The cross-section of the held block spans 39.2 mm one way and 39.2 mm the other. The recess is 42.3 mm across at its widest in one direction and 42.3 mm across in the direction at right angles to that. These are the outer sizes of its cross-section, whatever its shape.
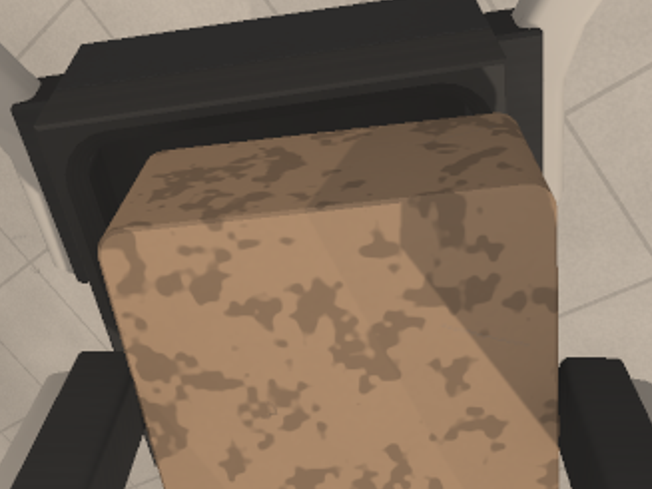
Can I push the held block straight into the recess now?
Not yet. Swing the held block's rear end 2.7 deg right and 5.9 deg away from the camera, pivoting on its leading end. Move the held block 5.0 mm left and 1.8 mm away from the camera. Then guide it straight in.
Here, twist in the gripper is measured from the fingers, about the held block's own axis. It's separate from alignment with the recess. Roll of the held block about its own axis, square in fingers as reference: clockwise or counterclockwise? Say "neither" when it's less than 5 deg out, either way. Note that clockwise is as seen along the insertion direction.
Counterclockwise
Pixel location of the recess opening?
[306, 293]
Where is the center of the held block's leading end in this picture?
[350, 299]
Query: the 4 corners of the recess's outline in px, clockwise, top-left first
[74, 153], [475, 96], [492, 405], [173, 447]
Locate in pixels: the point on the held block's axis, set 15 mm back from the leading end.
[348, 370]
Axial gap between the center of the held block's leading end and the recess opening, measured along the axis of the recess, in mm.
4.3 mm
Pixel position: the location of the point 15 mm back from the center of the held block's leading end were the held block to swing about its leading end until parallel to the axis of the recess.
[356, 383]
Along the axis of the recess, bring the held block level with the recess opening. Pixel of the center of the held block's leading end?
[348, 278]
